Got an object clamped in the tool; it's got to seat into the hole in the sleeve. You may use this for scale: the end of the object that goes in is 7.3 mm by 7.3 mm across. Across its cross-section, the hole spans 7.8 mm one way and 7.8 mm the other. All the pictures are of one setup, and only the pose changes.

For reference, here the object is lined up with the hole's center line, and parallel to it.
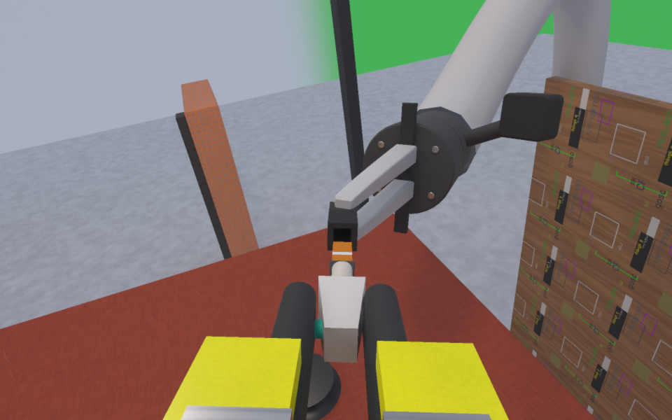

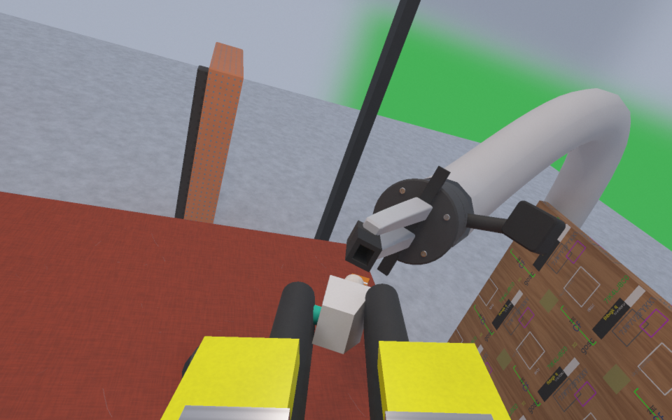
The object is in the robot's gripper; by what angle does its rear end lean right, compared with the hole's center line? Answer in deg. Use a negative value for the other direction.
-6
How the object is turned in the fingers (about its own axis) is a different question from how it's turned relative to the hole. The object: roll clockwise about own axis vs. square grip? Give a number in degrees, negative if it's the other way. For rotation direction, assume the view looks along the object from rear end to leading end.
+14

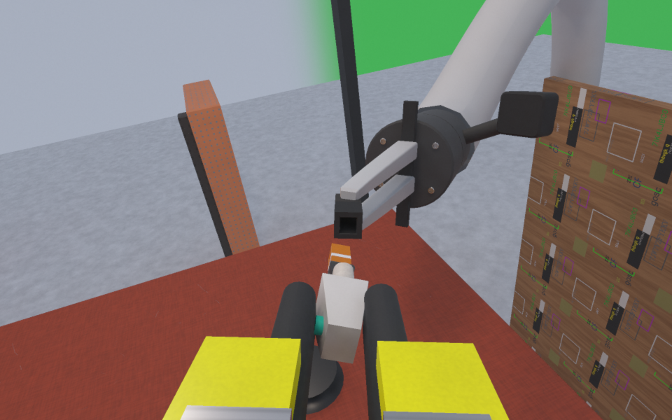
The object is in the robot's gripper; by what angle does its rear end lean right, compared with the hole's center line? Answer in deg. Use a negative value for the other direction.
+1
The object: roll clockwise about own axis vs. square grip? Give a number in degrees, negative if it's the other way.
+10

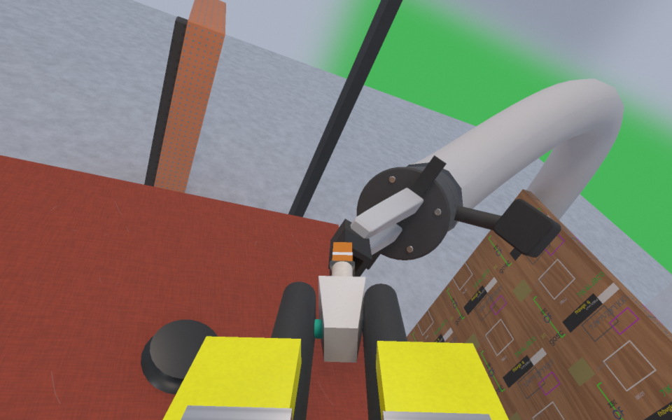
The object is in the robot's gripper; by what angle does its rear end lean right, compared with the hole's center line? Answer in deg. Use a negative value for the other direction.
0
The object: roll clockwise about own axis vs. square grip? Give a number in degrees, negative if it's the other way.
0

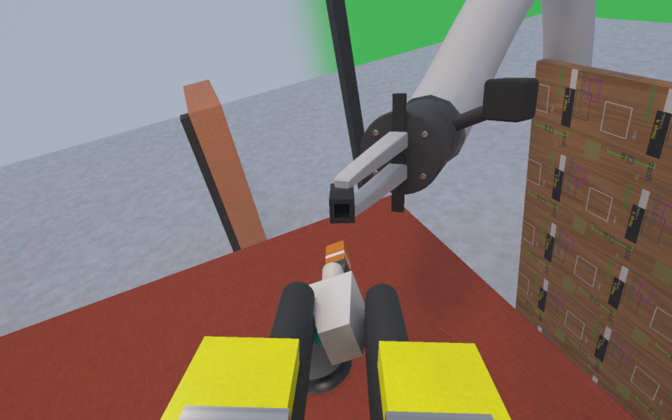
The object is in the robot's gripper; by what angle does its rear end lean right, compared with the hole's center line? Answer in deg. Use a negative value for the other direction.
+1
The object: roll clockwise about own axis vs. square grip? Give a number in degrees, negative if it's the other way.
-21

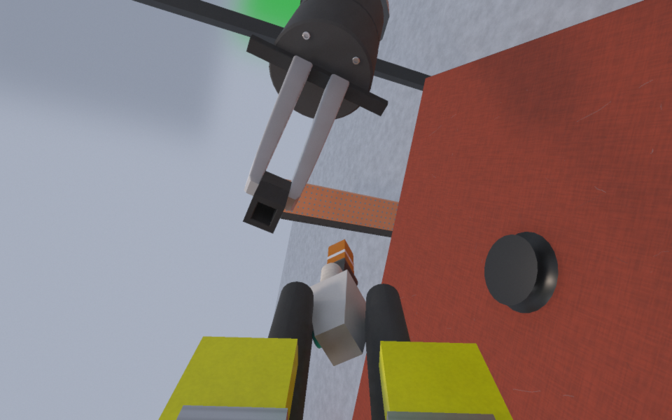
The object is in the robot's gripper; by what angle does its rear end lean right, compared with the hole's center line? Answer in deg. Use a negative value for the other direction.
-3
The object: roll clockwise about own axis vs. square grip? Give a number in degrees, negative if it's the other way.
-29

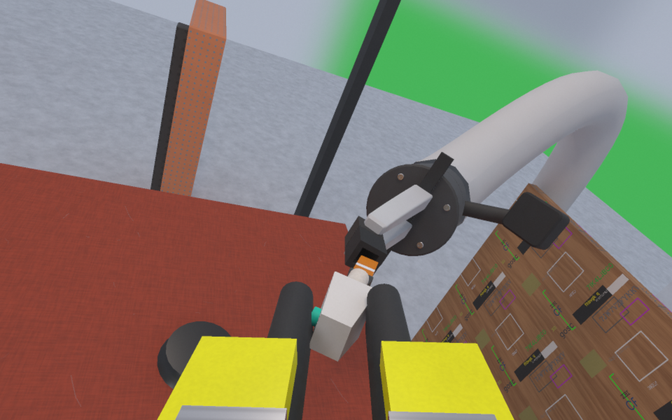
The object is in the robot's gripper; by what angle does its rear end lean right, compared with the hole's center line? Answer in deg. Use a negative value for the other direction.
-11
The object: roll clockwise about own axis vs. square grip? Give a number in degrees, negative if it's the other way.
+19

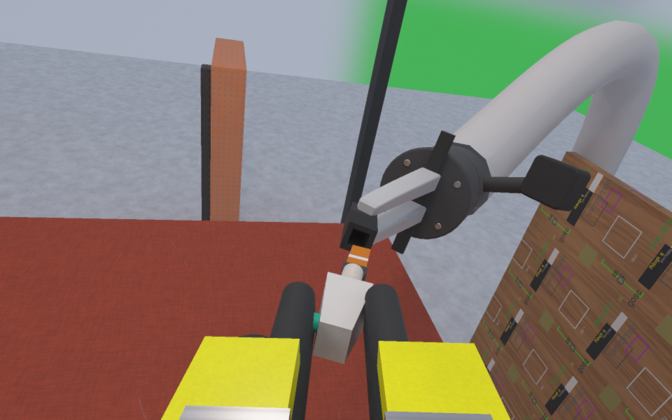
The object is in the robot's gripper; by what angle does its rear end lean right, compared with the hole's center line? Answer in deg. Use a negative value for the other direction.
-5
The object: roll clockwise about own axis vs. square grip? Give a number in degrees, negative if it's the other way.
+10
